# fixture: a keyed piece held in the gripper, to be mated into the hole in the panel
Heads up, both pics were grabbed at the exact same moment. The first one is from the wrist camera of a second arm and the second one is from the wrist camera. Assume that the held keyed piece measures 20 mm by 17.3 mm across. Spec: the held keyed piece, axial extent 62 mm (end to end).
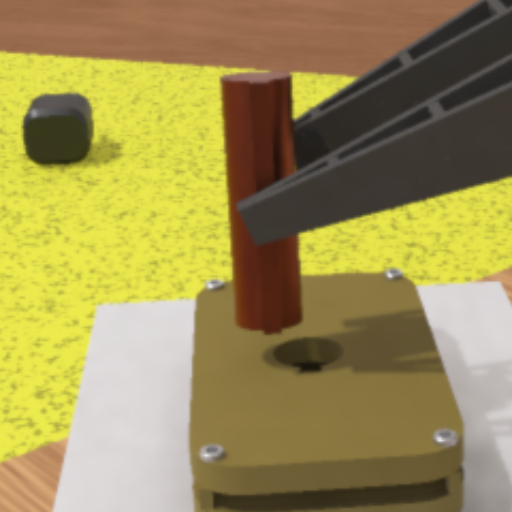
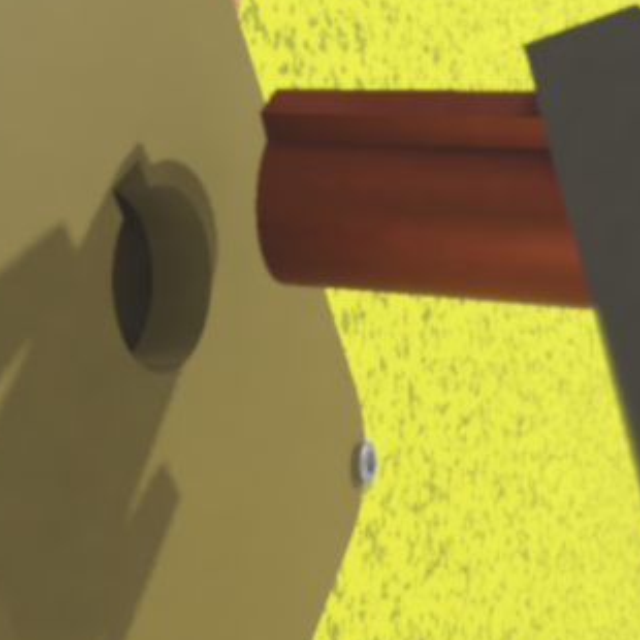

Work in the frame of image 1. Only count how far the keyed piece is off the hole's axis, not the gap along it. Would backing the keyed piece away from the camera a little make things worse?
No
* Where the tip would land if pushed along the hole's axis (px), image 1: (271, 358)
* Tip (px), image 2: (291, 197)
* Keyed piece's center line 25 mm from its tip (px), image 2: (546, 210)
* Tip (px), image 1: (269, 320)
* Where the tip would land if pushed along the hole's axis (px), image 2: (198, 202)
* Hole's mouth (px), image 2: (165, 277)
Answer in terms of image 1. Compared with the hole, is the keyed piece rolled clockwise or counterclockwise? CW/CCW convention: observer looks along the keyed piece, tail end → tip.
Counterclockwise
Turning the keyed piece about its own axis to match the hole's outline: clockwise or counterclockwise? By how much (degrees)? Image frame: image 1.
Clockwise, 3°
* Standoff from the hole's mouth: 10.7 mm
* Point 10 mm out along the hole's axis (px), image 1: (306, 316)
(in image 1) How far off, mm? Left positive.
9.6 mm
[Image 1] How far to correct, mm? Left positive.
-9.6 mm
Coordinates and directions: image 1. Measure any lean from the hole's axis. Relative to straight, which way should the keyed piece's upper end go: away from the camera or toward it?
Its upper end should go toward the camera.
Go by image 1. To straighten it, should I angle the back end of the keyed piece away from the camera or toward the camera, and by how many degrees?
Toward the camera, 6 degrees
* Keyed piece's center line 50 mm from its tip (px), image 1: (258, 124)
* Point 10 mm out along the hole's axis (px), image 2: (256, 276)
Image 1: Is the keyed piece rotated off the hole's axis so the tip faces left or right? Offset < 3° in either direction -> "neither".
neither
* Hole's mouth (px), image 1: (308, 351)
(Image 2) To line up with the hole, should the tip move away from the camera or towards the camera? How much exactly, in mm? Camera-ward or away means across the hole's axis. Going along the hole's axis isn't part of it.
Towards, 6.7 mm
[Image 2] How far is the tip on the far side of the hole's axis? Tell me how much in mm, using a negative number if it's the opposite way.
6.7
